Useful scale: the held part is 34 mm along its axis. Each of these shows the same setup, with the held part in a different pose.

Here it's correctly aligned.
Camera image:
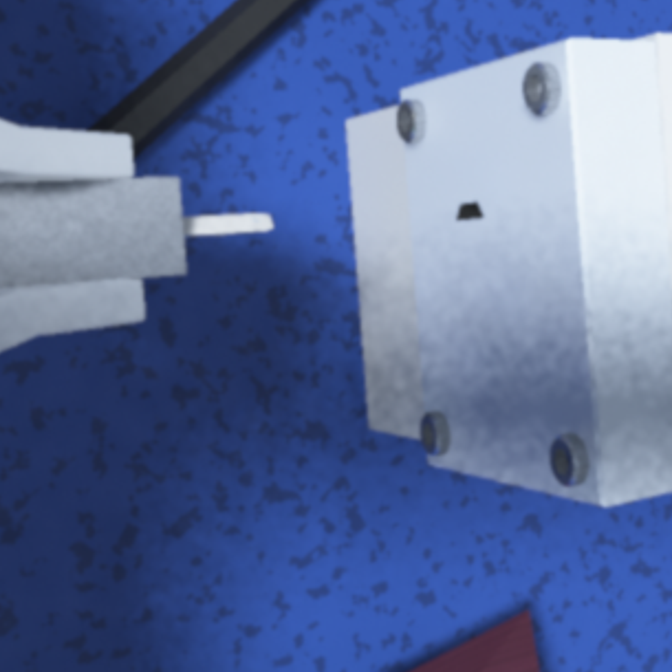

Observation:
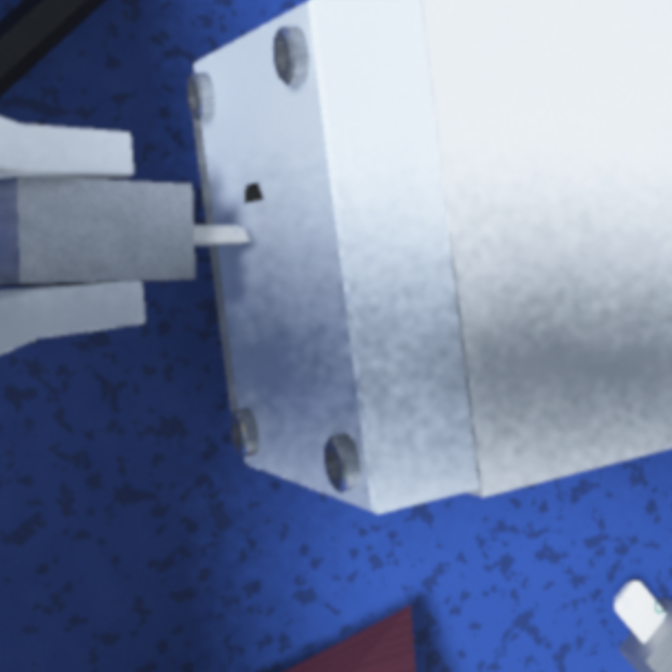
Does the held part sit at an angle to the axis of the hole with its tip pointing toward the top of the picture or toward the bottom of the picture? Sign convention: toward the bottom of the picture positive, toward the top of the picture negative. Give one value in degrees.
6

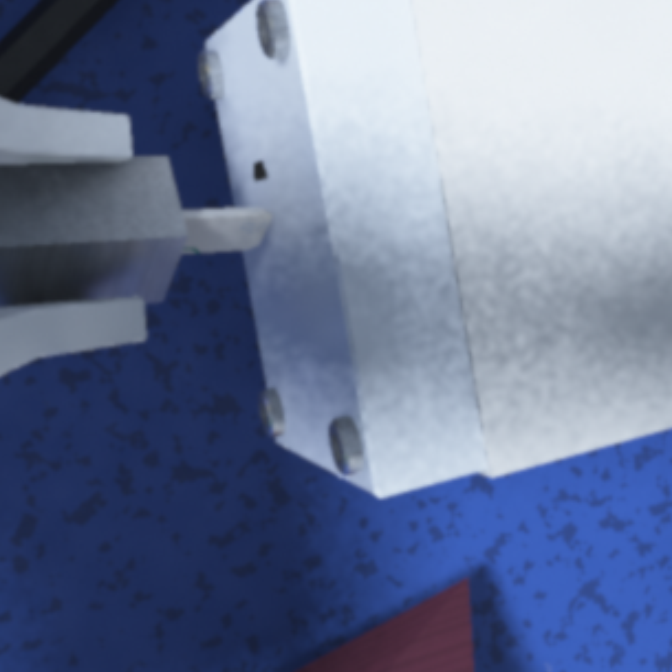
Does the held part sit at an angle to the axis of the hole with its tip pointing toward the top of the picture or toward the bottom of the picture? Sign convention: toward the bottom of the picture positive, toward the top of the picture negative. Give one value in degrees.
6

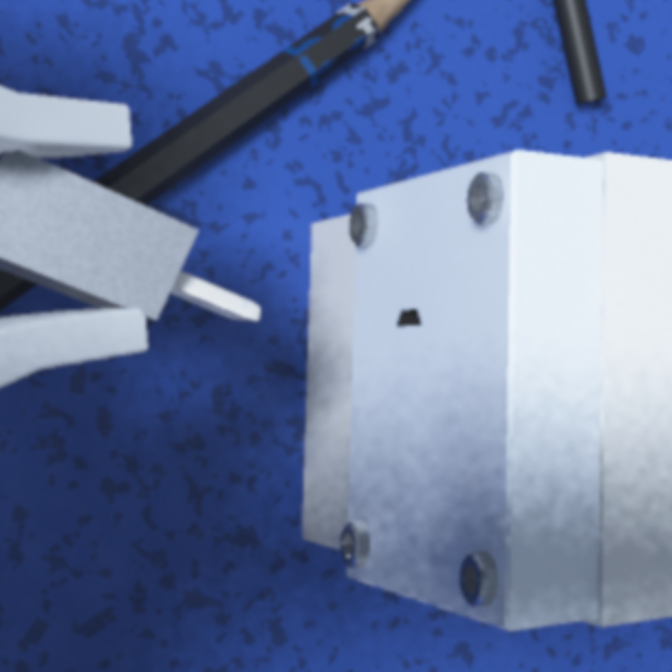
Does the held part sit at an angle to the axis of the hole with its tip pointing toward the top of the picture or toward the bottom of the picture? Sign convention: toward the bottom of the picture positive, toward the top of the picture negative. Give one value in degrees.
21

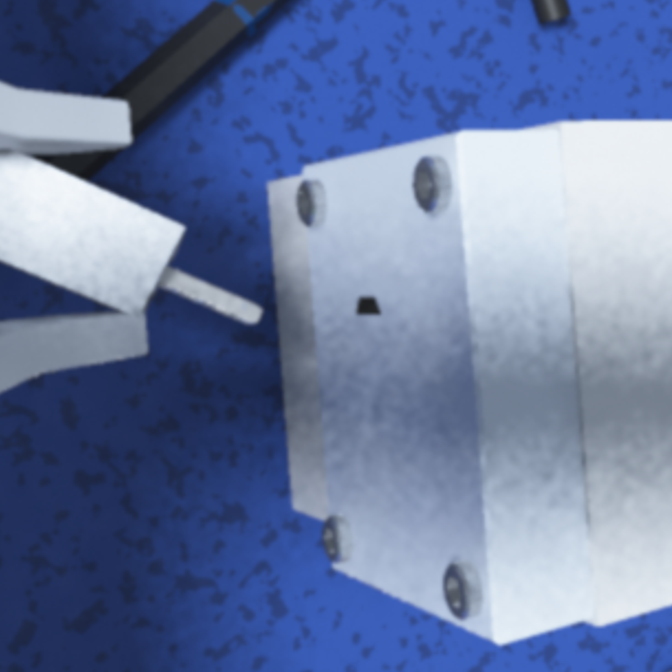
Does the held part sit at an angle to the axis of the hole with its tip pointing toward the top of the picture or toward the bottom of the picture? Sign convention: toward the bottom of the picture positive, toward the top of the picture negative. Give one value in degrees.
30
